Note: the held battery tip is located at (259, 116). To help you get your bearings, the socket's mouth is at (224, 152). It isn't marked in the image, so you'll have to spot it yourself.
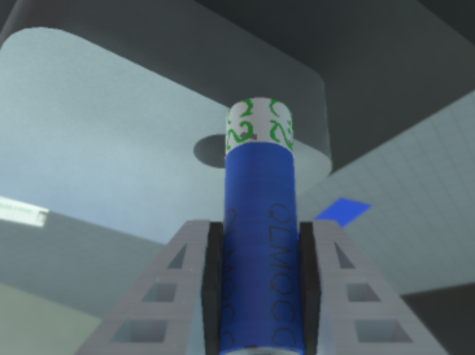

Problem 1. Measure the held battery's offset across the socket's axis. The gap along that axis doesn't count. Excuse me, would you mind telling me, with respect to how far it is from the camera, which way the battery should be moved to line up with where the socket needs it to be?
Farther from the camera

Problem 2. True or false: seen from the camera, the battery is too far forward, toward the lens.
True

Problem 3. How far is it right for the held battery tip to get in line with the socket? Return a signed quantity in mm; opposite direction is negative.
-8.0
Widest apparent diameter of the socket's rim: 62 px
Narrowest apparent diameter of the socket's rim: 34 px
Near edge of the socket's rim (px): (223, 134)
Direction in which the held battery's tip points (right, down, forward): [-0.01, -0.84, 0.55]
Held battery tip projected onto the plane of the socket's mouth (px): (259, 110)
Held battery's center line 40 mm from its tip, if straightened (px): (259, 294)
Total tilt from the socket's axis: 2 degrees
